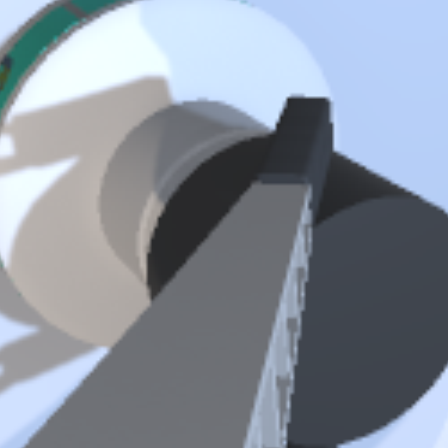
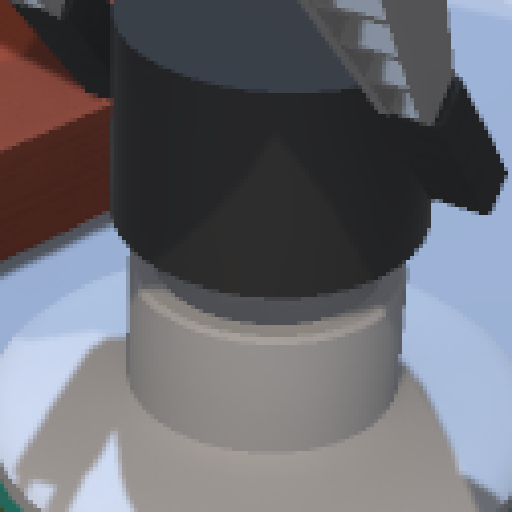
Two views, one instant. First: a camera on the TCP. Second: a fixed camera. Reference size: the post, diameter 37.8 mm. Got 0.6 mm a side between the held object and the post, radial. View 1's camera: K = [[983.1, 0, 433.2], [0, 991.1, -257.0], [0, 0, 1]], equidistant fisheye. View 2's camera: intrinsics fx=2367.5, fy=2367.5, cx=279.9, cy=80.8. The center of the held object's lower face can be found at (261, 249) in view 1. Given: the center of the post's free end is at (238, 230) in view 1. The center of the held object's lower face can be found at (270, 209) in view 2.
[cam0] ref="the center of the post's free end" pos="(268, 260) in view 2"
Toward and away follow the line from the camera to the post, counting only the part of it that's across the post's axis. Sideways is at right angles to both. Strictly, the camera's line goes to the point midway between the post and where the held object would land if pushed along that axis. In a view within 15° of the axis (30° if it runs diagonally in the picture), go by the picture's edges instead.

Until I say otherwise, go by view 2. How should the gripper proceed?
It's lined up and straight, so push it straight on.
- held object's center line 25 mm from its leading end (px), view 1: (347, 314)
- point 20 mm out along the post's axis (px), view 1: (301, 278)
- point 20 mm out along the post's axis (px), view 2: (275, 131)
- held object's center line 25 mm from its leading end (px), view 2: (278, 43)
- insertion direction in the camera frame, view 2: [-0.05, 0.88, 0.48]
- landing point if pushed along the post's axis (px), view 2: (267, 261)
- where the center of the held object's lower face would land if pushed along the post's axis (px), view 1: (236, 231)
